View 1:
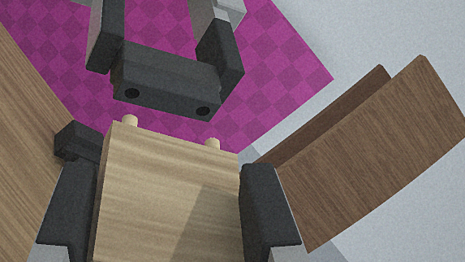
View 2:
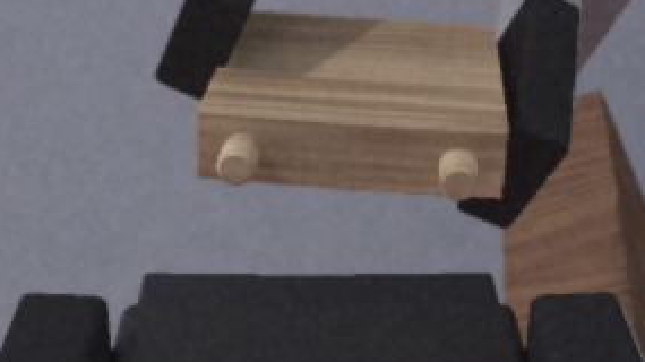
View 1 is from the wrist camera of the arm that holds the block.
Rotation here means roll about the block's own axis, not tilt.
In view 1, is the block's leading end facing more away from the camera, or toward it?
Away

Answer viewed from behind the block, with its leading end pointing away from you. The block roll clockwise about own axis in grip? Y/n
Yes

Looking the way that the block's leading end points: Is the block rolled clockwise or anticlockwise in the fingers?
Clockwise

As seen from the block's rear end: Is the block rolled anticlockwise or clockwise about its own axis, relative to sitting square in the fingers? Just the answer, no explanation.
Clockwise
